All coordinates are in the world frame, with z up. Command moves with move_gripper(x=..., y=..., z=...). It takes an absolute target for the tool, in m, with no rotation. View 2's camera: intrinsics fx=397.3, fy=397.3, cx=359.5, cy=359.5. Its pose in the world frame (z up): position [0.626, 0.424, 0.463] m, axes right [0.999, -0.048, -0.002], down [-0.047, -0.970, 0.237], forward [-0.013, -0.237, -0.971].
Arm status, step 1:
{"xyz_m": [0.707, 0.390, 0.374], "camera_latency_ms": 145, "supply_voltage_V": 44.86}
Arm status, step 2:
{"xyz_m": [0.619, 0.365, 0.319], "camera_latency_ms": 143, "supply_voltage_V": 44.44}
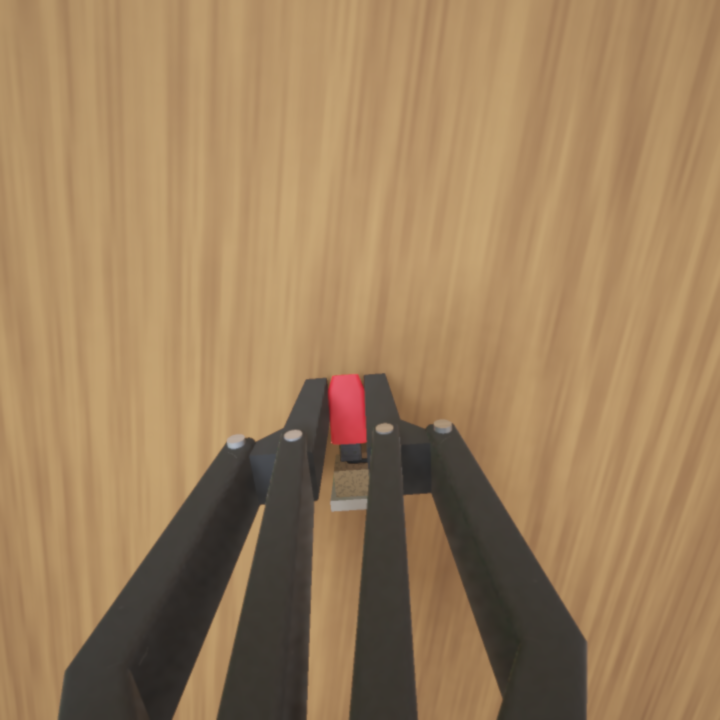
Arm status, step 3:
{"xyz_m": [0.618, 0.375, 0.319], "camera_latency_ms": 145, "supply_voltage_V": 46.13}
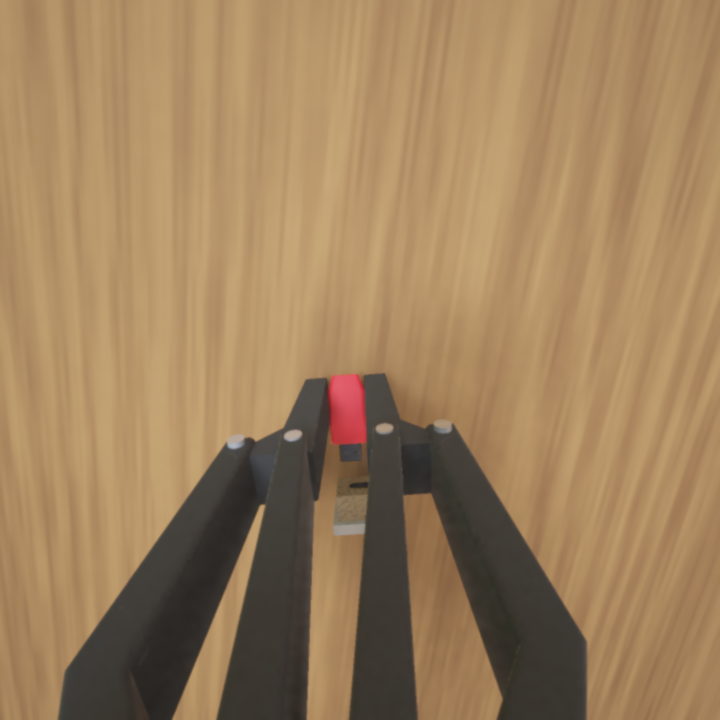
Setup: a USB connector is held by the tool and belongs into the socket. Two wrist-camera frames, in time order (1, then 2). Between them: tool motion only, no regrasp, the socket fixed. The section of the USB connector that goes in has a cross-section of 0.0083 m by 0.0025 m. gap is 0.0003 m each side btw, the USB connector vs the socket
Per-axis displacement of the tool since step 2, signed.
[-0.001, 0.010, 0.000]
